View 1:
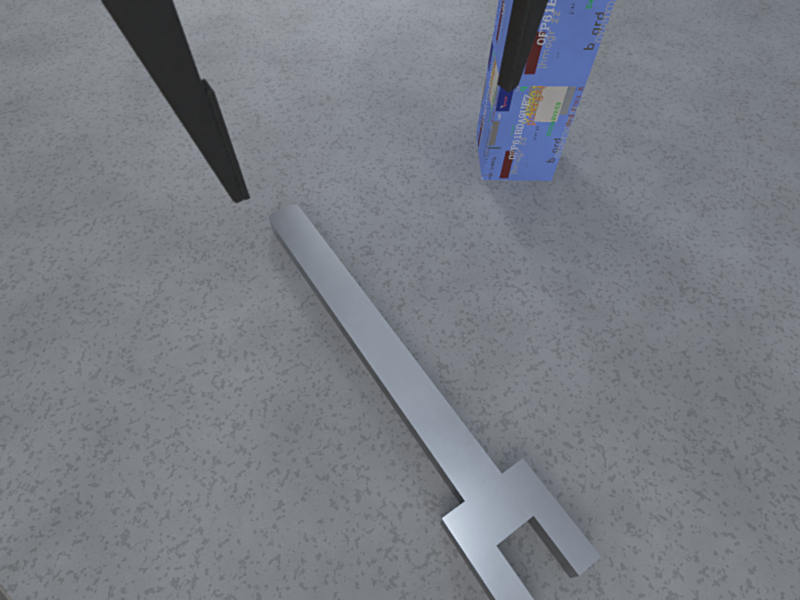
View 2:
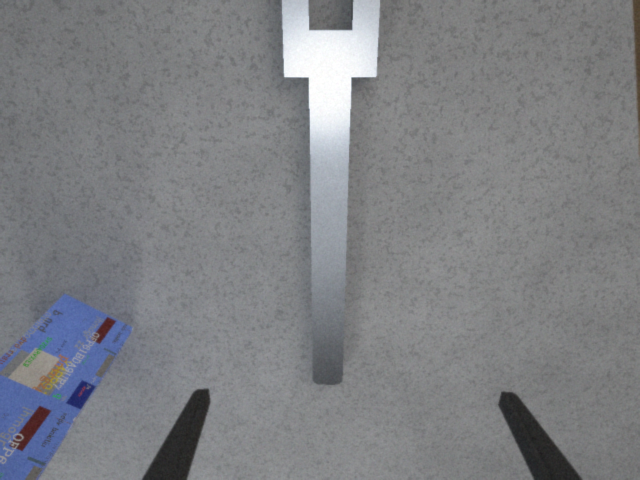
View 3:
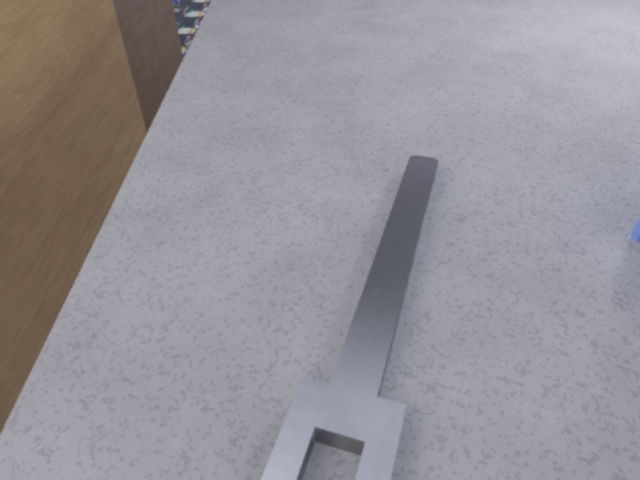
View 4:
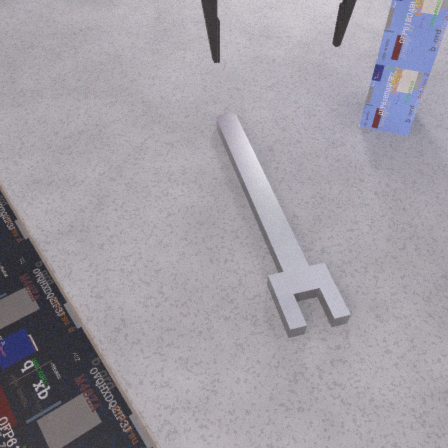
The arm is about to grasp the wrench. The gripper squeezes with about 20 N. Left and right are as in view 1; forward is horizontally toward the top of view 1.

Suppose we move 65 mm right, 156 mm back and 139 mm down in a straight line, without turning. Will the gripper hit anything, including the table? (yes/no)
no
